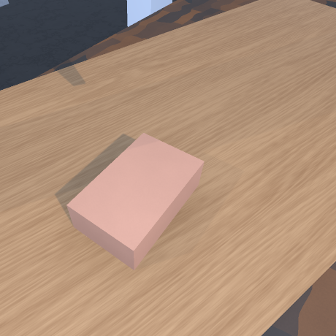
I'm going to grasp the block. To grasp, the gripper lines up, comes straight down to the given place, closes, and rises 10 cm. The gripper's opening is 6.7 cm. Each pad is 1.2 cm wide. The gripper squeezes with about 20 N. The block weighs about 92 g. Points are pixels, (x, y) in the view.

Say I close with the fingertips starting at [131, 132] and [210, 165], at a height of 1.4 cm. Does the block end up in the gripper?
No.
